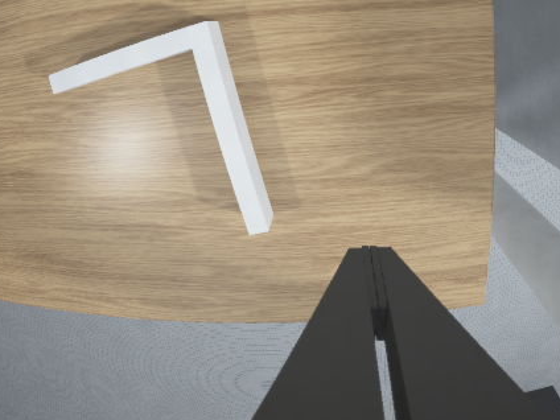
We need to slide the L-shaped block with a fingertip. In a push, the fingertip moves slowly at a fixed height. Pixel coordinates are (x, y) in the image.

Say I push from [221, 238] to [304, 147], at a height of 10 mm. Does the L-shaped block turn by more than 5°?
Yes.
